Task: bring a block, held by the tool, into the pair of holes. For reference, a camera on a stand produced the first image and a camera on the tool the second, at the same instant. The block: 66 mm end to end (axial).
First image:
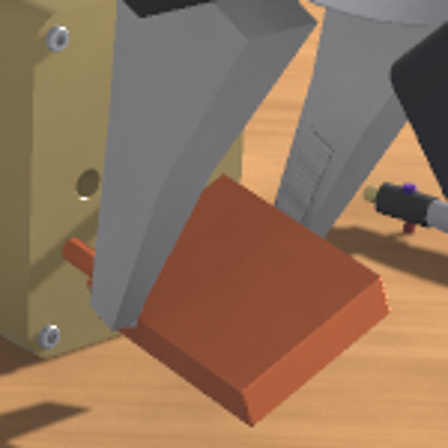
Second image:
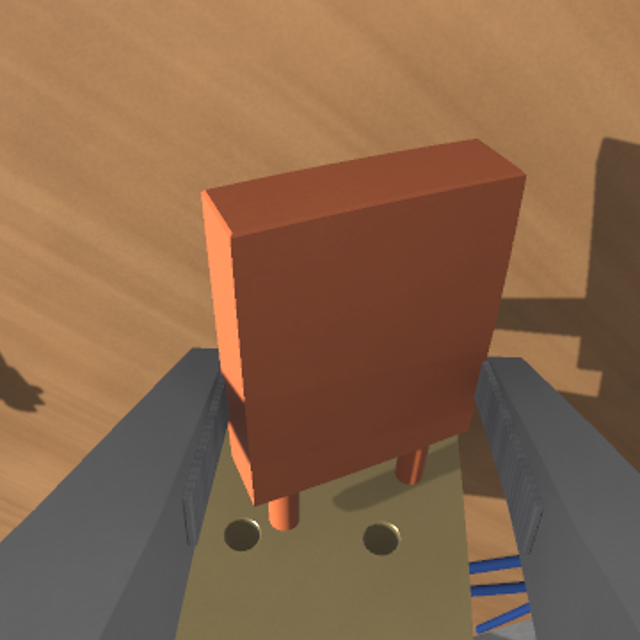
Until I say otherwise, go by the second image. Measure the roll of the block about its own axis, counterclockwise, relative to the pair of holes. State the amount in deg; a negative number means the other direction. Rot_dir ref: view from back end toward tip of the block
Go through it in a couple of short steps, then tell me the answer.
Across its tip, its midline runs from (271, 524) to (420, 470)
Matched to the pair of holes, that would run from (265, 494) to (430, 498)
So it's rolled about 26° counterclockwise
Answer: 26
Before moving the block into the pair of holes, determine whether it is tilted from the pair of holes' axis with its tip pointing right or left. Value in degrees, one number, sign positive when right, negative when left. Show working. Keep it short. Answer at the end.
Tip at (348, 497)
50 mm back along its center line: (365, 283)
If it were straight, that would be at (357, 310)
The difference has a component of 9.5 px right
At about 7.57 px/mm, that's 9.5 / 7.57 = 1.3 mm
Its back end leans asin(1.3 / 50) = 1° that way, so its tip points left
Answer: -1
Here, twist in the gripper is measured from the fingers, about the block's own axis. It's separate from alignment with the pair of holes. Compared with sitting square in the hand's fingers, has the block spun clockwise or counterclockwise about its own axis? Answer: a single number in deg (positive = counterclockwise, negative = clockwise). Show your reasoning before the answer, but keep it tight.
Across its tip, its midline runs from (271, 524) to (420, 470)
Square in the fingers, that would run from (265, 494) to (430, 498)
So it's rolled about 26° counterclockwise
Answer: 26
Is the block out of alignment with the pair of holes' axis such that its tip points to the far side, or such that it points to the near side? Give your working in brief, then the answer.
Tip at (348, 497)
50 mm back along its center line: (365, 283)
If it were straight, that would be at (357, 310)
The difference has a component of 28.7 px to the far side
At about 5.33 px/mm, that's 28.7 / 5.33 = 5.4 mm
Its back end leans asin(5.4 / 50) = 6° that way, so its tip points to the near side
Answer: near side
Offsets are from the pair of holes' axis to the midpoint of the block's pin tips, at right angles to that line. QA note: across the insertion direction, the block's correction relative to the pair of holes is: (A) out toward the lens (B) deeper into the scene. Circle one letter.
A
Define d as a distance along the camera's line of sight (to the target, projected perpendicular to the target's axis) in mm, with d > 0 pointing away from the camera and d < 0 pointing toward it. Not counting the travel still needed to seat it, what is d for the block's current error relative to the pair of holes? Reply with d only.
7.6
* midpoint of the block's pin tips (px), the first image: (114, 213)
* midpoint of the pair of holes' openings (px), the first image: (133, 170)
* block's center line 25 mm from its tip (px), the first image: (188, 264)
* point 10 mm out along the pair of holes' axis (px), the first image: (164, 185)
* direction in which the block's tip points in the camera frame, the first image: [-0.66, -0.50, 0.56]
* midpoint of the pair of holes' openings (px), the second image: (311, 537)
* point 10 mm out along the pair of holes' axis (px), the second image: (310, 512)
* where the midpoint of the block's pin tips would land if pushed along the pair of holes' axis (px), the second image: (348, 501)
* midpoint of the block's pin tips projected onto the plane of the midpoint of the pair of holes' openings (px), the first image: (109, 210)
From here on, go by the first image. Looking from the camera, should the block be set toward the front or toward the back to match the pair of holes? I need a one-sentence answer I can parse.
It should be set toward the back.
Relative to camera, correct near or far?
Far
